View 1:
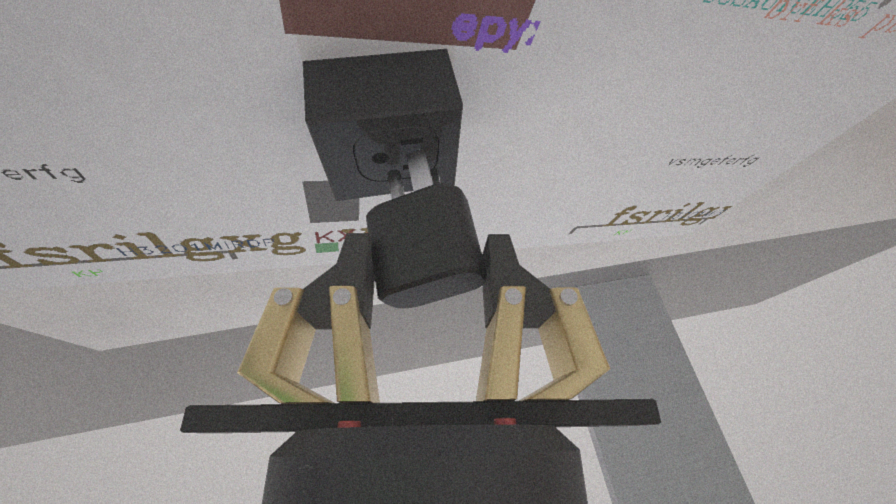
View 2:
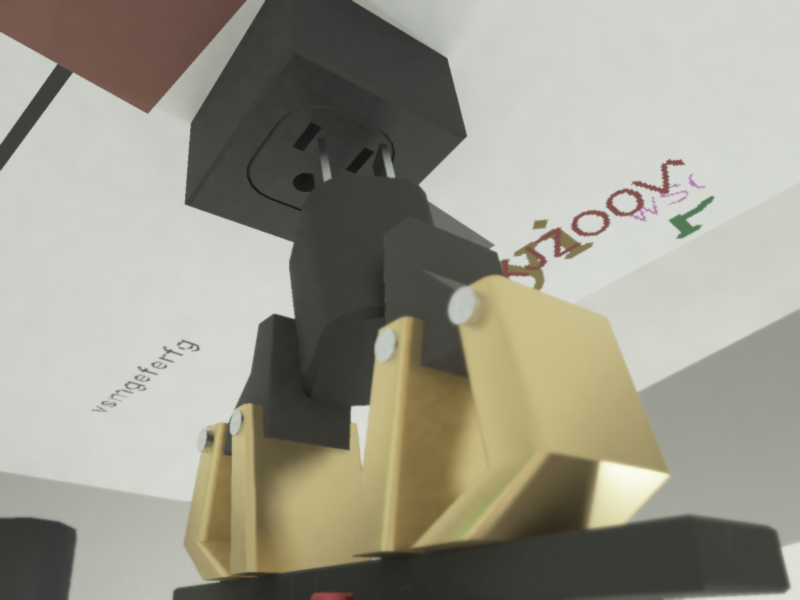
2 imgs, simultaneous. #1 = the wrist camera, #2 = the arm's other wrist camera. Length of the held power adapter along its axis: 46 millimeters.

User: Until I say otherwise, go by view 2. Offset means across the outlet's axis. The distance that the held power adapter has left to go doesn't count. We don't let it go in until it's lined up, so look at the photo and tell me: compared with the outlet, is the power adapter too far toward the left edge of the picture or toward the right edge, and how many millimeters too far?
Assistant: Toward the right edge, 4.6 mm
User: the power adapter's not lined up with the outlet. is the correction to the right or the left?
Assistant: to the left
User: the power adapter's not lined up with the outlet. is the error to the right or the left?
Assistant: to the right
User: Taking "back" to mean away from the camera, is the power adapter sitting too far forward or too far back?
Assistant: too far forward
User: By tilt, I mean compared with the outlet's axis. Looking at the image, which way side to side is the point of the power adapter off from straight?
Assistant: Left
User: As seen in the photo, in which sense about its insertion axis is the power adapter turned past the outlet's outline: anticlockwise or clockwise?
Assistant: anticlockwise
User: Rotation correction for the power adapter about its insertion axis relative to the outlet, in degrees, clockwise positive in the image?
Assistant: +20.9
